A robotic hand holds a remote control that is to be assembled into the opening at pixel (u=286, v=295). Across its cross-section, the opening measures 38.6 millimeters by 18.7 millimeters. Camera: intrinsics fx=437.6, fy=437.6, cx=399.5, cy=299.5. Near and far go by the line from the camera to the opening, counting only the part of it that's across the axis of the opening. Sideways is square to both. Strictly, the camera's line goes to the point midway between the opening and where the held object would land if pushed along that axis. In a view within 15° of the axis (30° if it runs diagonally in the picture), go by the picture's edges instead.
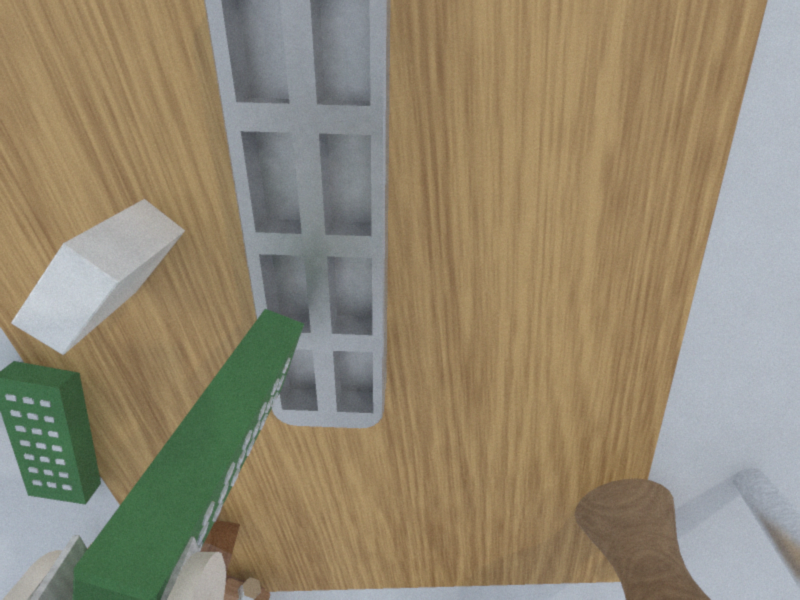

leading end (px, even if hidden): (274, 349)
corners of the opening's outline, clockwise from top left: (258, 254), (303, 255), (311, 333), (270, 331)
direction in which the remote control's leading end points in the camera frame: [0.09, -0.48, 0.87]

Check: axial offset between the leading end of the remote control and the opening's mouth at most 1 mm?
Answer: no
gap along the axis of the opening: 2.13 cm
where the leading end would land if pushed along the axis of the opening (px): (288, 320)
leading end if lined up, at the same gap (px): (272, 321)

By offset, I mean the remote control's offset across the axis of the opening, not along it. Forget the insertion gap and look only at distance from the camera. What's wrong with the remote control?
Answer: Too far from the camera.

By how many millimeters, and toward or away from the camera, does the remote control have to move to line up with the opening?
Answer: 11.9 mm toward the camera.

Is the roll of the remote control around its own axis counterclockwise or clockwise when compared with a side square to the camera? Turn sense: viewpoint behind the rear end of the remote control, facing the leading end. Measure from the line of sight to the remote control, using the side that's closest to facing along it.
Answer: counterclockwise

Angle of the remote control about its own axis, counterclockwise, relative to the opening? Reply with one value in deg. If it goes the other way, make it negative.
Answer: -20.6

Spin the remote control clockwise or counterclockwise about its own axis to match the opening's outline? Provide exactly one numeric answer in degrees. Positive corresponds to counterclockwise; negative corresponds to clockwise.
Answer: +20.6

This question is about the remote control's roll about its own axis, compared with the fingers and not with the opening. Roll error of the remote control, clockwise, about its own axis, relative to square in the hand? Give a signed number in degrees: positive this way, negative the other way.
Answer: +20.6

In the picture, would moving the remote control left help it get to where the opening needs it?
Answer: Yes

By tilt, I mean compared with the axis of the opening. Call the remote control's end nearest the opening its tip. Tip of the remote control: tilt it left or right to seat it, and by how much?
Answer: Left by 3.7°

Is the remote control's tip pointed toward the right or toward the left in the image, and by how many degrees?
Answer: Toward the right, 3.7°
